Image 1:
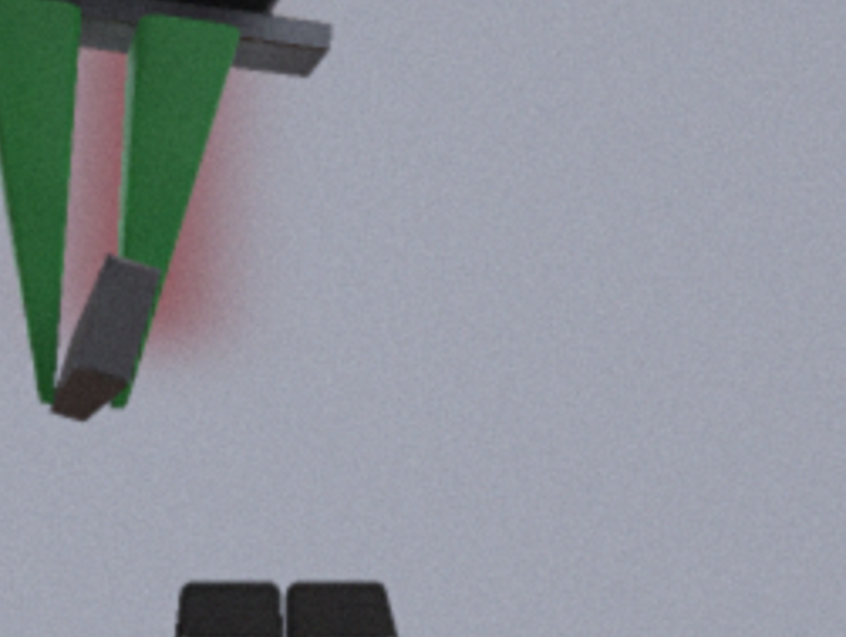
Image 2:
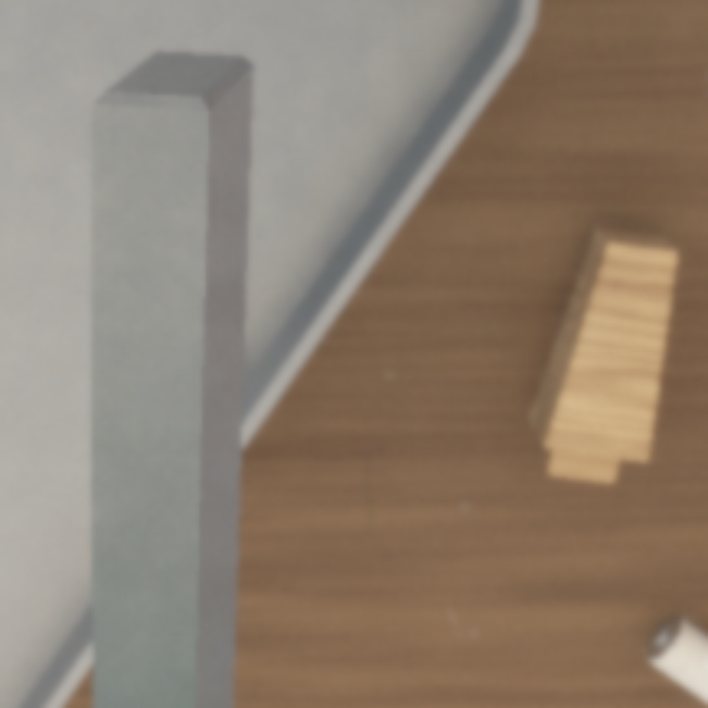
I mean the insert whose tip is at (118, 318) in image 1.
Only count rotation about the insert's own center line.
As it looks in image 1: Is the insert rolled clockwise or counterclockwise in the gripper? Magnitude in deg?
clockwise, 13°
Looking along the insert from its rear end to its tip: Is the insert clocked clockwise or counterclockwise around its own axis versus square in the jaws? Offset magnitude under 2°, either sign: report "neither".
counterclockwise
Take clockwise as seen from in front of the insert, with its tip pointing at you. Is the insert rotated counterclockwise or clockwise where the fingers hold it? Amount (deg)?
clockwise, 13°
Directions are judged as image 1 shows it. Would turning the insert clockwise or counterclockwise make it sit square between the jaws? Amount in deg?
counterclockwise, 13°
